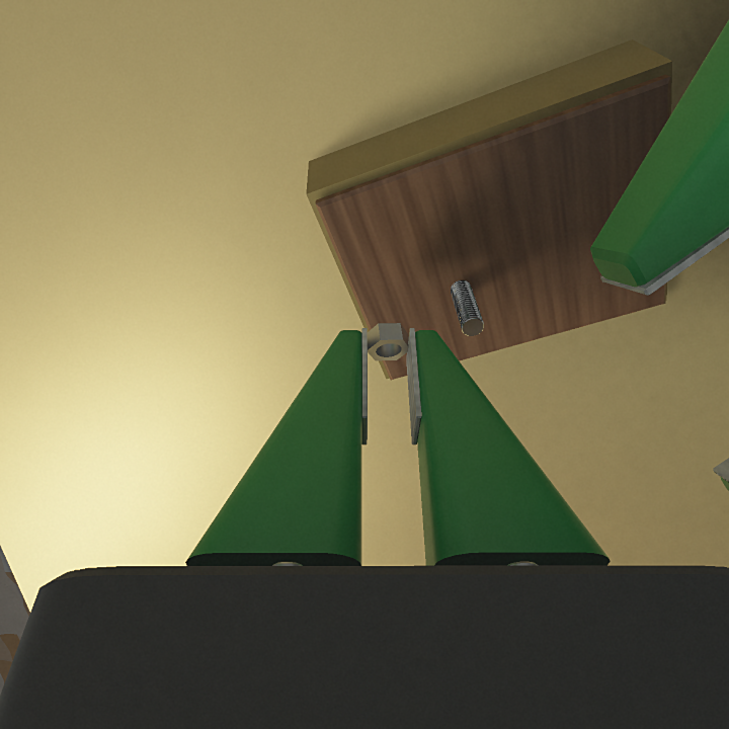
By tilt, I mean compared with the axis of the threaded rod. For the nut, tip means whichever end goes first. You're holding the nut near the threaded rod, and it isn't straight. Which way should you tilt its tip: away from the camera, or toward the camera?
away

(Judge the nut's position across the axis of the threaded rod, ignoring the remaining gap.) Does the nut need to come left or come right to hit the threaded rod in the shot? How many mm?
Right, 21.6 mm

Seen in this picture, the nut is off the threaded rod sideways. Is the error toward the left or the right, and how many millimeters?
Toward the left, 21.6 mm
